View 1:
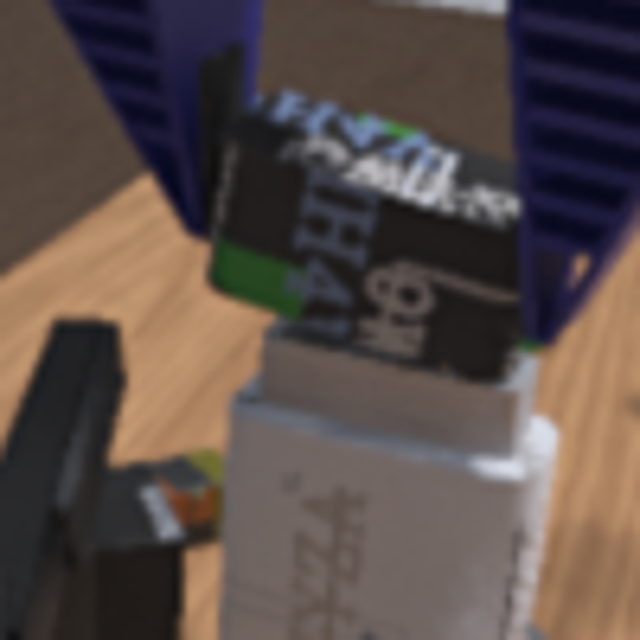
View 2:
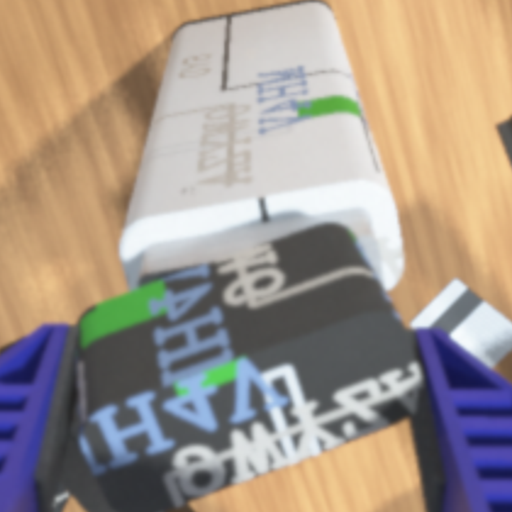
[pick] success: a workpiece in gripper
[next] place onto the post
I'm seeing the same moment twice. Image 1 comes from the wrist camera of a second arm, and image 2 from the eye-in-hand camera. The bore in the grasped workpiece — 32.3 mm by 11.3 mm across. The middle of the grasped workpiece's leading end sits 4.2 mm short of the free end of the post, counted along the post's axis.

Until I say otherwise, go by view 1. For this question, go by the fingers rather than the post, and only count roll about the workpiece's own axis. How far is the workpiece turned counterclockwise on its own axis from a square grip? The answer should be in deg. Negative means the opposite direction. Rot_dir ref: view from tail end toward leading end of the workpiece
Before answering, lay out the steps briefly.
Across its leading end, its midline runs from [217, 257] to [518, 354]
Square in the fingers, that would run from [238, 239] to [503, 376]
So it's rolled about 17° counterclockwise
=> 17

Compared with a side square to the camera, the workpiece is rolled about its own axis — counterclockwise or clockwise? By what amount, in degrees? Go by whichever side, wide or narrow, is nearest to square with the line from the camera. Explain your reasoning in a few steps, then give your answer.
Across its leading end, its midline runs from [217, 257] to [518, 354]
Square to the camera, that would run from [211, 267] to [520, 343]
So it's rolled about 8° clockwise
=> 8° clockwise

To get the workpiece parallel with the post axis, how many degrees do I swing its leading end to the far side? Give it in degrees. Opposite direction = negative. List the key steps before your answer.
If it were straight, the workpiece would be seen about 68° from end-on
It's seen about 58° from end-on
Its tail end leans 68 - 58 = 10° to the near side, so its leading end points to the far side
=> -10

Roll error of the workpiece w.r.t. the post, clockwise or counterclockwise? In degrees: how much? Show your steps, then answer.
Across its leading end, its midline runs from [217, 257] to [518, 354]
Matched to the post, that would run from [223, 250] to [514, 362]
So it's rolled about 6° counterclockwise
=> 6° counterclockwise

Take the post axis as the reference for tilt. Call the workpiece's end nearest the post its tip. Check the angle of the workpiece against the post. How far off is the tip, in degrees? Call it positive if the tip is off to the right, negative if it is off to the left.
-7°

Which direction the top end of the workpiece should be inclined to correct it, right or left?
It should be inclined to the left.

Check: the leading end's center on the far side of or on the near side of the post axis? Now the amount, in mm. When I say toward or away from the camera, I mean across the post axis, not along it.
1.5 mm to the far side

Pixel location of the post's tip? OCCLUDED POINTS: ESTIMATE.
[400, 347]

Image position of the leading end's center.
[365, 306]

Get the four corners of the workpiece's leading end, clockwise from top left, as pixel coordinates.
[240, 227], [529, 320], [505, 391], [193, 289]

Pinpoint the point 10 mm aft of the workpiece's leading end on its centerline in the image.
[383, 233]

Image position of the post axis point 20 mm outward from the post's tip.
[417, 184]

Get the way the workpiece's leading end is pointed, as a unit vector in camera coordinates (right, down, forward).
[-0.24, 0.86, 0.44]

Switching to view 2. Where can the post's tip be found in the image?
[262, 291]

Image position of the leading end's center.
[226, 312]

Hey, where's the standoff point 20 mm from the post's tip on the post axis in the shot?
[265, 379]

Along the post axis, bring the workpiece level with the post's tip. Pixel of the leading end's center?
[227, 296]

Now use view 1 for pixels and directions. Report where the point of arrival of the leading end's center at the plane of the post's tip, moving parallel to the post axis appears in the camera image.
[362, 338]

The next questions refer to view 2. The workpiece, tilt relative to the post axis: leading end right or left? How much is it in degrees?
11° left

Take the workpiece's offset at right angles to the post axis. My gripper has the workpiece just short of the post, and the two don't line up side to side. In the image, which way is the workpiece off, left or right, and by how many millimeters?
Left, 4.6 mm

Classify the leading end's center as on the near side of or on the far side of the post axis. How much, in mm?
0.8 mm to the far side

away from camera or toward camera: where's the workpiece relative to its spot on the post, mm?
away from camera, 0.8 mm
